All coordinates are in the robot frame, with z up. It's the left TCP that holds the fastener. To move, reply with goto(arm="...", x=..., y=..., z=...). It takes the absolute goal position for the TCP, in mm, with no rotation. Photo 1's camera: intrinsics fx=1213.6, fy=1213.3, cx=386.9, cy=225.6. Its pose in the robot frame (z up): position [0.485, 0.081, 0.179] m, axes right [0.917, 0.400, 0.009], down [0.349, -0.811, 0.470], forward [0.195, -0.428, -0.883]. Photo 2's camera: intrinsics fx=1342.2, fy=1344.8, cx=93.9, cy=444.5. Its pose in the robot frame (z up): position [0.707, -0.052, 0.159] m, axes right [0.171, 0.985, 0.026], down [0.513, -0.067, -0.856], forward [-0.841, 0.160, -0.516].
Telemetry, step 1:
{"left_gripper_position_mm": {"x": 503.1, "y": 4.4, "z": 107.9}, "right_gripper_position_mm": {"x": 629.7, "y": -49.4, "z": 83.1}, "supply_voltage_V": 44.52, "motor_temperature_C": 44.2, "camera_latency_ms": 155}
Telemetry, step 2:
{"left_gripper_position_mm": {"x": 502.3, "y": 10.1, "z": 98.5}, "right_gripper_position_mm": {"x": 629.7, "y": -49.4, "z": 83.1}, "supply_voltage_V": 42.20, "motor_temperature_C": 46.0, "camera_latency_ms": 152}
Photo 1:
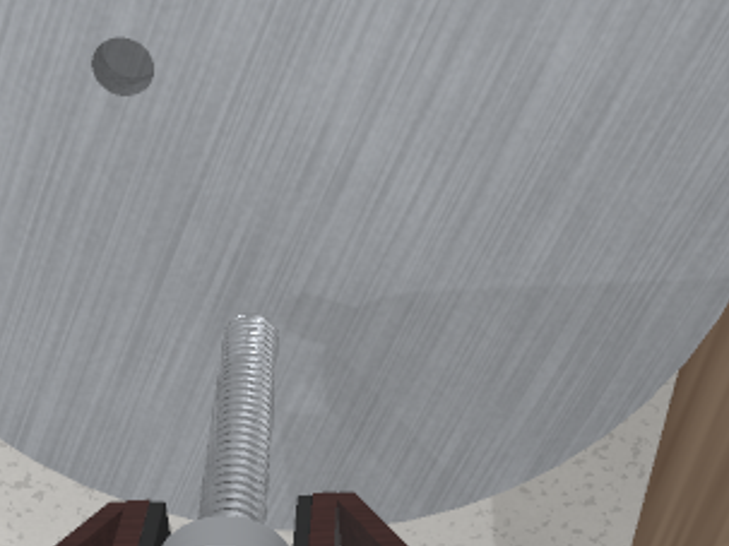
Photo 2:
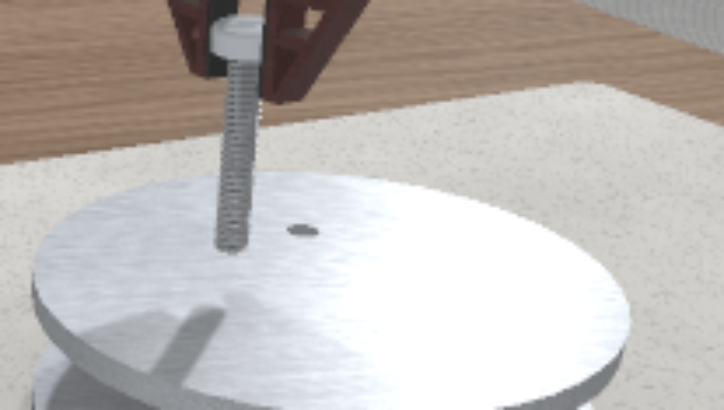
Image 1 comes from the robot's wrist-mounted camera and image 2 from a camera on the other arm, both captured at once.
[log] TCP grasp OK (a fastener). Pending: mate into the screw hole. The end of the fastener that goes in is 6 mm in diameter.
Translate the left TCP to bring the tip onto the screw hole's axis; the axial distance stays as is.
goto(arm="left", x=480.2, y=30.7, z=98.5)
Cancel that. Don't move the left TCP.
goto(arm="left", x=502.3, y=10.1, z=98.5)
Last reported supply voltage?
42.20 V
